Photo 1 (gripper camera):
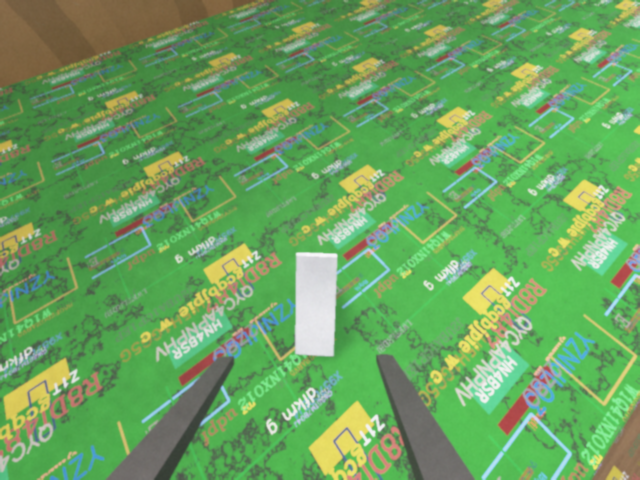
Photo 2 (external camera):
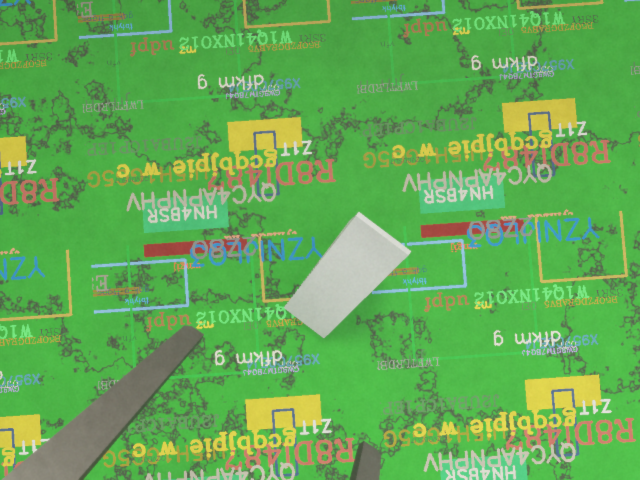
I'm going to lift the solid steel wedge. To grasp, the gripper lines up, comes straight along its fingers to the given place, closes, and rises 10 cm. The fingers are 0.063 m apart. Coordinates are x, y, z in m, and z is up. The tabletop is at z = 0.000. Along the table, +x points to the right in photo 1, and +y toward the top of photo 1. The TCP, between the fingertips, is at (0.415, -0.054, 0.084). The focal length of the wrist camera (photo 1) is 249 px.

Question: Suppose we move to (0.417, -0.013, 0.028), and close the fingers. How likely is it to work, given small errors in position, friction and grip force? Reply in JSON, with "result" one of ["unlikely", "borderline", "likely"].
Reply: {"result": "borderline"}
